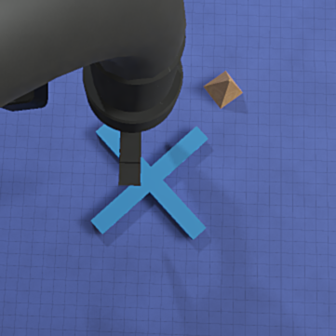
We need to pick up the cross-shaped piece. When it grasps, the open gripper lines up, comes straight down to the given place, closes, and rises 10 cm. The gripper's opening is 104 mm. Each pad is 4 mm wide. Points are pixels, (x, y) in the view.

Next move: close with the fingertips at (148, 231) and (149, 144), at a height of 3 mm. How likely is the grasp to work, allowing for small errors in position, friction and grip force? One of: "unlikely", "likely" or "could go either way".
likely
